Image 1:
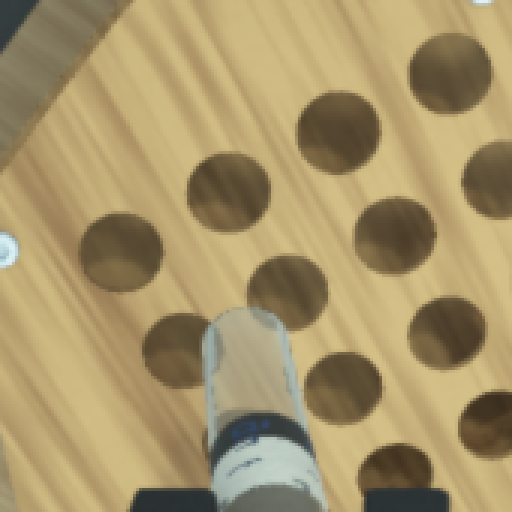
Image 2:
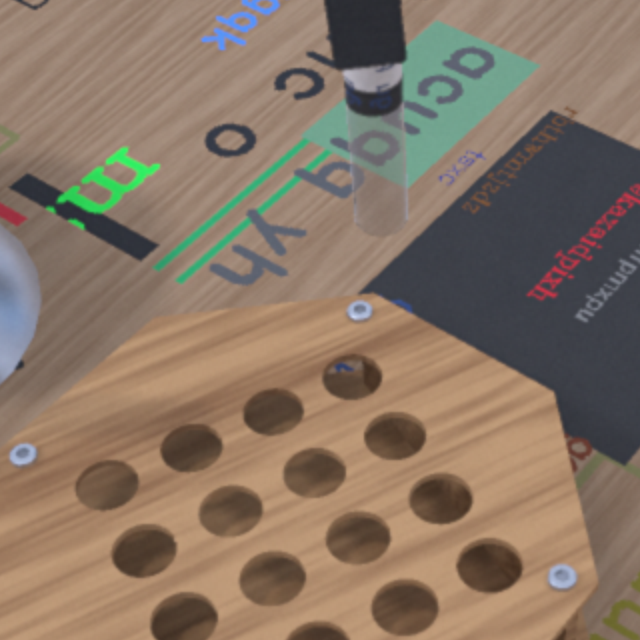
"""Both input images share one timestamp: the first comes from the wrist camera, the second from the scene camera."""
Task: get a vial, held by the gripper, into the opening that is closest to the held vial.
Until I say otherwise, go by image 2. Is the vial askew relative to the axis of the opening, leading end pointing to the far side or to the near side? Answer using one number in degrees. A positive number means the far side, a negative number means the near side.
-0.2
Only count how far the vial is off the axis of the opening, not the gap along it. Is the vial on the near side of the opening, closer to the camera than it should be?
No
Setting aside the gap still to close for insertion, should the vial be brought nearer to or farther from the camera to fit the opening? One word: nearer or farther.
nearer
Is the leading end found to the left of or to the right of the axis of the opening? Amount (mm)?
0 mm
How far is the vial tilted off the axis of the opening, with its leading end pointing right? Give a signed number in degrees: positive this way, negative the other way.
0.0
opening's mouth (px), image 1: [228, 192]
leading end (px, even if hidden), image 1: [245, 344]
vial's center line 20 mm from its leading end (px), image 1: [255, 413]
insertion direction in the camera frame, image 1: [-0.17, -0.43, 0.88]
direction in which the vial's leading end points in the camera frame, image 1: [-0.17, -0.43, 0.88]
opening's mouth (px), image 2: [395, 435]
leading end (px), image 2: [381, 219]
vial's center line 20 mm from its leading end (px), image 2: [377, 144]
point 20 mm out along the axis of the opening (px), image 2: [391, 379]
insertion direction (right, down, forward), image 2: [0.03, 0.66, 0.75]
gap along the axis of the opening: 68 mm
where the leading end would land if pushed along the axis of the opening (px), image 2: [394, 432]
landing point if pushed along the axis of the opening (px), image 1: [223, 194]
